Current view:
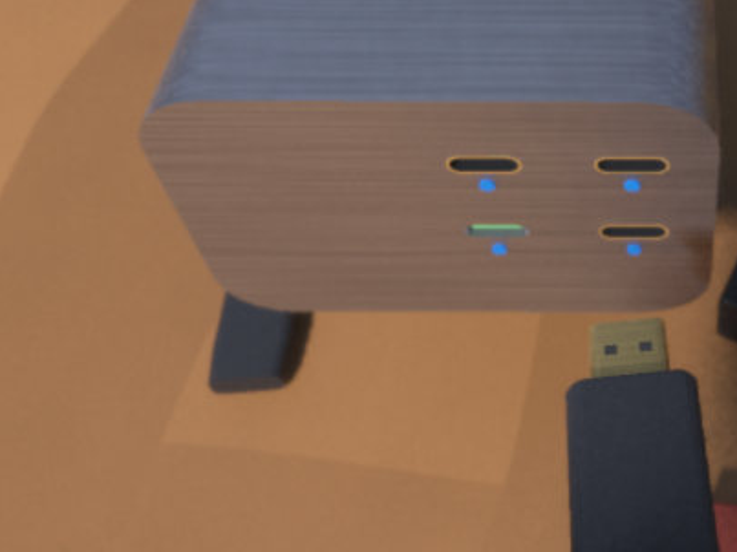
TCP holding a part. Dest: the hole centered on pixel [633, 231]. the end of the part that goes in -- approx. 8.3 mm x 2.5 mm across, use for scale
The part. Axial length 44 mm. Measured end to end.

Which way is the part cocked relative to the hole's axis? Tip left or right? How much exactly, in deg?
Left, 6 deg

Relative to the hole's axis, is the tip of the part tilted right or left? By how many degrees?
Left, 6 deg

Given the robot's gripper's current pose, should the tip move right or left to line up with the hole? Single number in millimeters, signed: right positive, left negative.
0.6

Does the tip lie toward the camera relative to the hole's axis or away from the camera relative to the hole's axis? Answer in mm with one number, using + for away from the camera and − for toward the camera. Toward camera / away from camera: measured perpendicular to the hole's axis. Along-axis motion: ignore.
-20.5

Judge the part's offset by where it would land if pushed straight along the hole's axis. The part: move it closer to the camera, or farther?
Farther

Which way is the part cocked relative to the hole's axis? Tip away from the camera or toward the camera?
Away

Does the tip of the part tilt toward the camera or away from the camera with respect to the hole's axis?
Away

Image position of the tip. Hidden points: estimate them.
(626, 325)

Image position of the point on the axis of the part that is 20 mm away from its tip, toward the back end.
(642, 522)

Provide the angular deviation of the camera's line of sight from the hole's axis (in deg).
60 deg

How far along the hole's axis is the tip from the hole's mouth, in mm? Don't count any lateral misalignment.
23.3 mm

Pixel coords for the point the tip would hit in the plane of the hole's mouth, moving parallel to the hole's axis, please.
(631, 143)

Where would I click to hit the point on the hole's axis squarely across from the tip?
(629, 405)

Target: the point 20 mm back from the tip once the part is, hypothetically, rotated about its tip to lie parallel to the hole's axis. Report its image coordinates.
(619, 530)
